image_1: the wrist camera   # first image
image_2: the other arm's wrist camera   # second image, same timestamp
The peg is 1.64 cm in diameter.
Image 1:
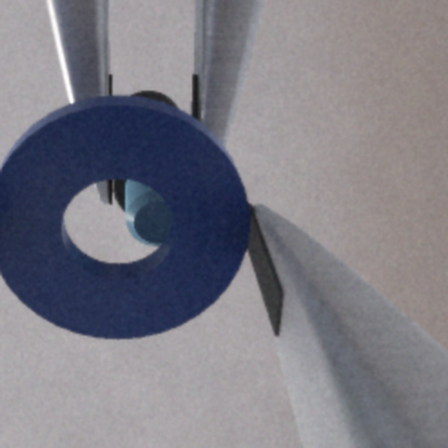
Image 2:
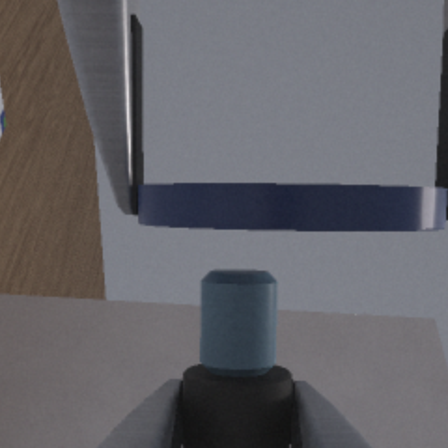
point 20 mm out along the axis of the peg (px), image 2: (240, 175)
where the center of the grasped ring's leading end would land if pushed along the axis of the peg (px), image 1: (118, 197)
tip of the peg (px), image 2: (239, 271)

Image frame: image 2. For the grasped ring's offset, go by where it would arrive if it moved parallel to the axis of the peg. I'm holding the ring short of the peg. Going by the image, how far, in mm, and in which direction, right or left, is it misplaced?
10.3 mm, right

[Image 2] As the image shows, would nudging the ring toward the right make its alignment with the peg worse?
Yes
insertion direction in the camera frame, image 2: [-0.02, 0.99, 0.15]
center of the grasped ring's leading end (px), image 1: (118, 216)
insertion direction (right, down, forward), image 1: [0.01, -0.42, 0.91]
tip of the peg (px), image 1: (157, 222)
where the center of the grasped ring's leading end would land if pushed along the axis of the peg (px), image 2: (289, 274)
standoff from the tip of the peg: 9.8 mm
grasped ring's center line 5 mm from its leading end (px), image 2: (290, 200)

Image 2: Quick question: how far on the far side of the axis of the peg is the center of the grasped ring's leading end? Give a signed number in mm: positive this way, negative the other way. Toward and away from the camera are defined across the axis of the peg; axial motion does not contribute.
-6.7

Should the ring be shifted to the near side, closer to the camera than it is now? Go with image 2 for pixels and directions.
No

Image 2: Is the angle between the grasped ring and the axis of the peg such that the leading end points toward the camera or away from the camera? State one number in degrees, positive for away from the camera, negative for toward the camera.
1.1
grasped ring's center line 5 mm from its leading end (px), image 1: (118, 225)
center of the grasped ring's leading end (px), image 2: (290, 225)
